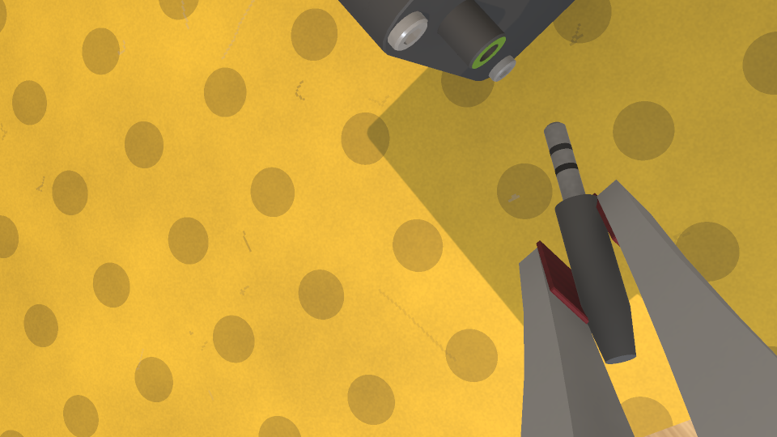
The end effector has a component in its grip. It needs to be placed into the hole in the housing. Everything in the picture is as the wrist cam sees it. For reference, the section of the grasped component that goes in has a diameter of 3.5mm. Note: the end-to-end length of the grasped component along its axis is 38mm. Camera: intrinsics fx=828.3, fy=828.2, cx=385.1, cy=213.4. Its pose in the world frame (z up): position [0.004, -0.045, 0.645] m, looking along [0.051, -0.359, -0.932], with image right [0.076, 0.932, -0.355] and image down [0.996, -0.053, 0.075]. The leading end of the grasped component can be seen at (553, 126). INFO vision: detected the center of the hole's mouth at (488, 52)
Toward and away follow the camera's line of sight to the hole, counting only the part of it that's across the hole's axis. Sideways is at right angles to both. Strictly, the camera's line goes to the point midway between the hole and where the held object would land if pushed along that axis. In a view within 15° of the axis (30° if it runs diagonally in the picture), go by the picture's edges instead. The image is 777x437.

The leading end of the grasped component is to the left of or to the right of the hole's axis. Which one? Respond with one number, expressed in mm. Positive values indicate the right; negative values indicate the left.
0
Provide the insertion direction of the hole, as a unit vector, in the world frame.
[-0.79, -0.62, 0.00]
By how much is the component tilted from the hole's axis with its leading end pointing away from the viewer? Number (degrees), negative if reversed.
+23
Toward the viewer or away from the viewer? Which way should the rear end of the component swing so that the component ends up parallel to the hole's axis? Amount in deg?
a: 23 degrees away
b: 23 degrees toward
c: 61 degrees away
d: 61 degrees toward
a
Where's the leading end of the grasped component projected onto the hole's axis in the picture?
(554, 125)
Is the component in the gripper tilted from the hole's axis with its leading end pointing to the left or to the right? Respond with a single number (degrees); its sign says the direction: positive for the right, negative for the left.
+23
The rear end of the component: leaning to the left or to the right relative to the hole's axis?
left
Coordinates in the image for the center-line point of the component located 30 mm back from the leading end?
(604, 303)
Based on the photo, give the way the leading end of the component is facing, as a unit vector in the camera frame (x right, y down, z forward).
[-0.16, -0.89, 0.42]
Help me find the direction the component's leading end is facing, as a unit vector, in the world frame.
[-0.88, -0.25, -0.40]
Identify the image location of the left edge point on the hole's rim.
(479, 61)
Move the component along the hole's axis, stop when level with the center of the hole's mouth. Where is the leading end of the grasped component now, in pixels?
(487, 53)
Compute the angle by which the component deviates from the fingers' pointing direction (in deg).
43 degrees
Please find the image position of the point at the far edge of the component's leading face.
(555, 129)
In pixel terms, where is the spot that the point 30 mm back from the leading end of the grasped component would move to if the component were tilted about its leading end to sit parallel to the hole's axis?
(685, 270)
